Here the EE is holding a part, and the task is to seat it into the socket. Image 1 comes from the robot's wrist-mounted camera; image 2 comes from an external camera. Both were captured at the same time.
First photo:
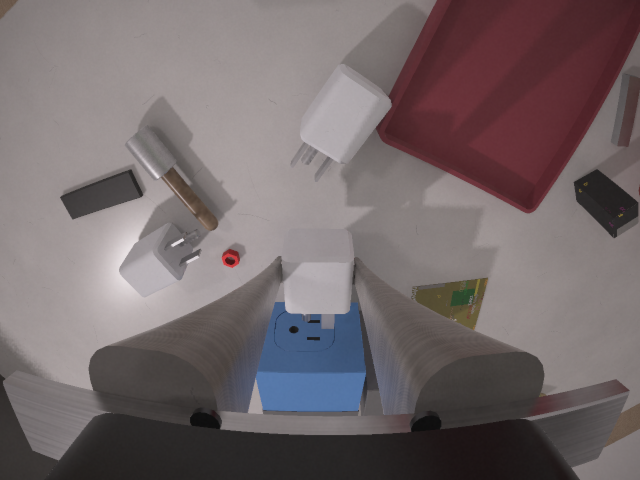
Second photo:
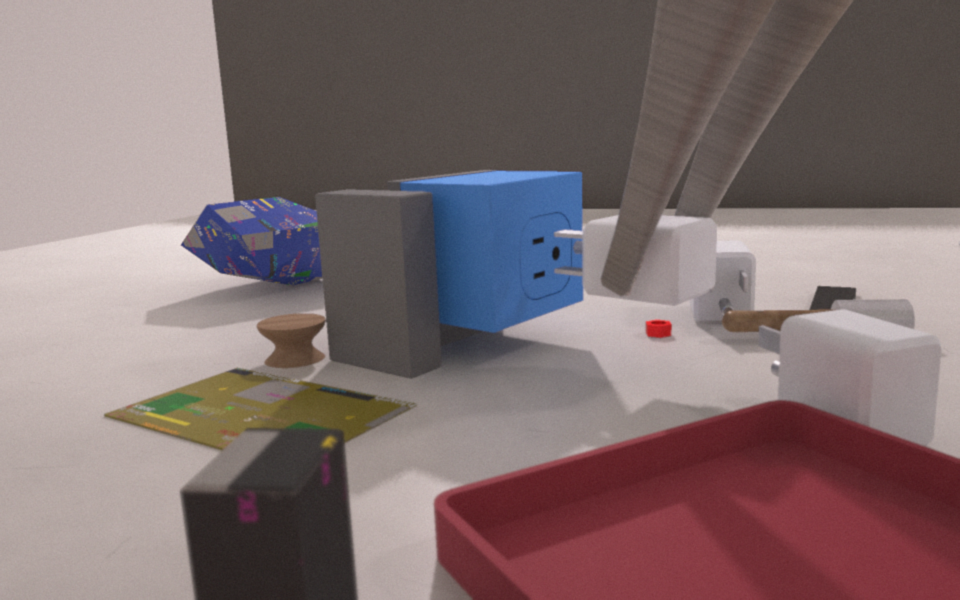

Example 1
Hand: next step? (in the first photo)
Move the part 7.2 mm to the left and 4.6 mm further from the camera. Then guide it straight in.
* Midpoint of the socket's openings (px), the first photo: (304, 329)
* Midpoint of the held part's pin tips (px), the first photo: (317, 319)
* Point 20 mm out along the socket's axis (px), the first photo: (303, 304)
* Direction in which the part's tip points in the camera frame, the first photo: [-0.01, 0.83, 0.56]
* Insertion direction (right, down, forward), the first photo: [-0.01, 0.82, 0.57]
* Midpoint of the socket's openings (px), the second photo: (546, 255)
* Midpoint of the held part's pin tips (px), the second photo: (566, 249)
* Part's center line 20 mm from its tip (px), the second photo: (616, 253)
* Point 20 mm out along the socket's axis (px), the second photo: (592, 260)
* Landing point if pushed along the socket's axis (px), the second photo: (535, 246)
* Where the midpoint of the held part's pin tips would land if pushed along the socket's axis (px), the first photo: (317, 336)
